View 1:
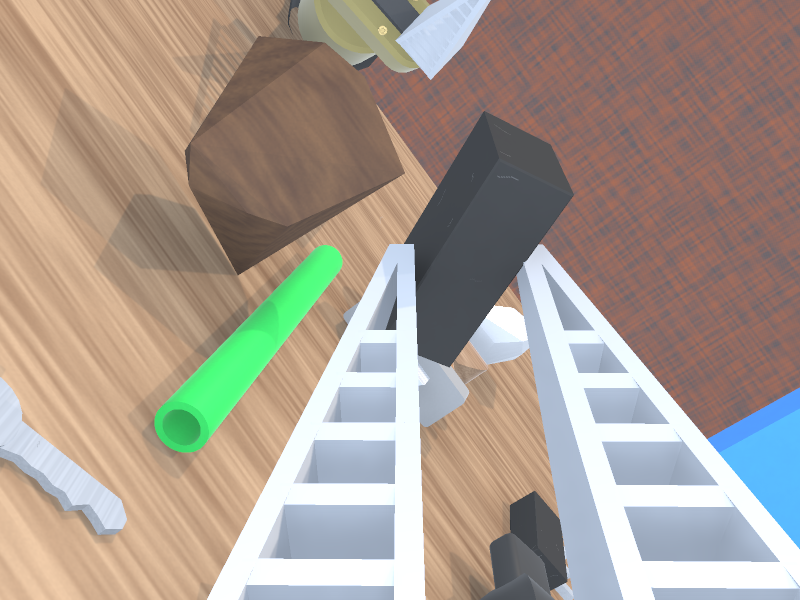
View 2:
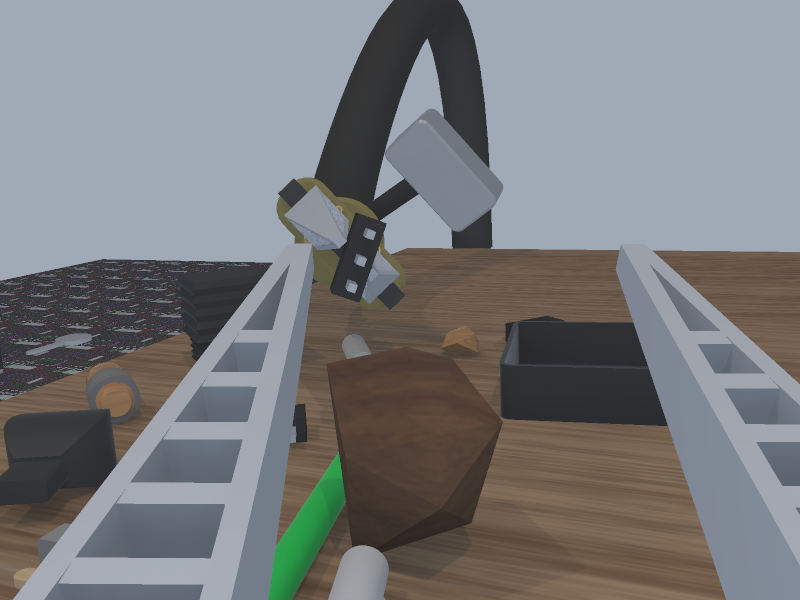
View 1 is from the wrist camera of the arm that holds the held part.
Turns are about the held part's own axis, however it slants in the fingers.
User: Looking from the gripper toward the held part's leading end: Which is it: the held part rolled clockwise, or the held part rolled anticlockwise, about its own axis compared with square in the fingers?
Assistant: Clockwise
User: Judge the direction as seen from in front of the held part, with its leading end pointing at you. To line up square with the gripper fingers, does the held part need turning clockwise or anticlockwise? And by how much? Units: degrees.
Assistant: Clockwise, 28 deg
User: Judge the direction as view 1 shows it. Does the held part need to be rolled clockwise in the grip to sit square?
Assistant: No
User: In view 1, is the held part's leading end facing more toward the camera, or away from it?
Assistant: Away
